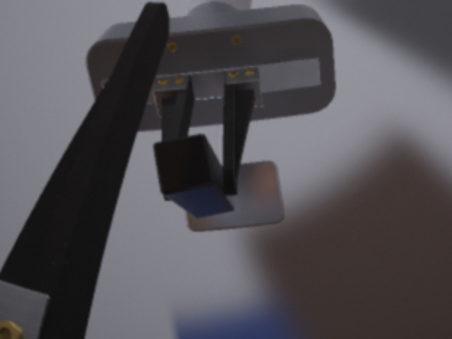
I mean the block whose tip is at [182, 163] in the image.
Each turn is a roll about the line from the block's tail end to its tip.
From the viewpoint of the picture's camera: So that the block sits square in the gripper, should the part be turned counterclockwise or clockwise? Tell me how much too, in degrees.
clockwise, 6.4°
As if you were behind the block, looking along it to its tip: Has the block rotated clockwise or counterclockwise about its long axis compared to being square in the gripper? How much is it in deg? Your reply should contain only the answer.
clockwise, 6.4°
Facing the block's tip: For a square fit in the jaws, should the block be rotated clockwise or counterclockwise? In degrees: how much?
clockwise, 6.4°
